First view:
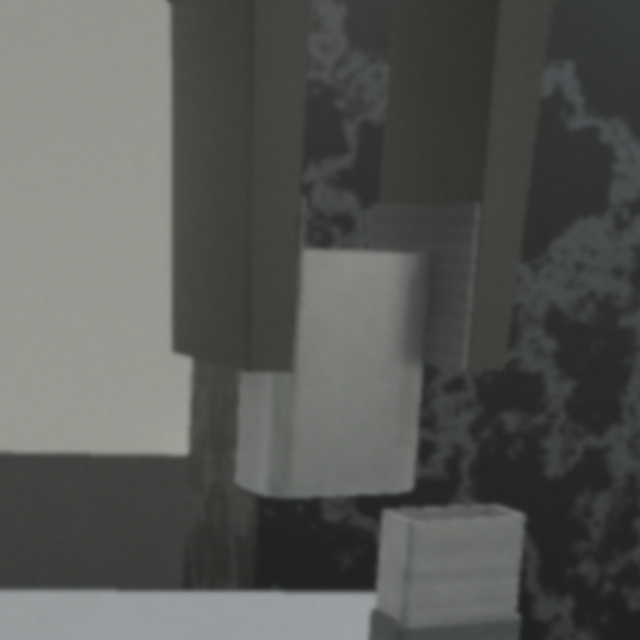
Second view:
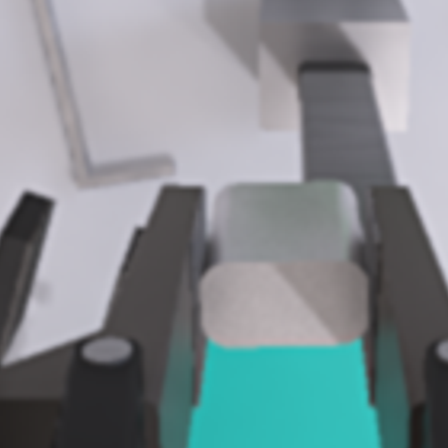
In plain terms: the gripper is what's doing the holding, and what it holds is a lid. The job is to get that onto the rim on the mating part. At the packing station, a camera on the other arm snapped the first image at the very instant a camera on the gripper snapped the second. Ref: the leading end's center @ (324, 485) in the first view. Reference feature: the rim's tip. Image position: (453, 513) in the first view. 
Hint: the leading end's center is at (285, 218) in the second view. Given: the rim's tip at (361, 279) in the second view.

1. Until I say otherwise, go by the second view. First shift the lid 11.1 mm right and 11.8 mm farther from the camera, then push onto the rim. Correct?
Yes. It's already straight, so go ahead.
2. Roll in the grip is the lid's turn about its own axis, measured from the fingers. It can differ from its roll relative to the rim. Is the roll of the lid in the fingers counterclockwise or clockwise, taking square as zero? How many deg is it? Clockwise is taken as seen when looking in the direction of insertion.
Counterclockwise, 2°
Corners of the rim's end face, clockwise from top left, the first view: (379, 510), (494, 504), (528, 516), (409, 522)
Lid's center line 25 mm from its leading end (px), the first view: (336, 285)
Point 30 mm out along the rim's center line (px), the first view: (475, 263)
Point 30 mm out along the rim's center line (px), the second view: (374, 375)
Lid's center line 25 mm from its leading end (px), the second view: (284, 290)
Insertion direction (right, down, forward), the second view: [0.00, -0.36, 0.93]
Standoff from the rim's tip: 1.7 mm
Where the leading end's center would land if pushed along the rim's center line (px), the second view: (285, 214)
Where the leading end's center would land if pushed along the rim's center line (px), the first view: (323, 498)
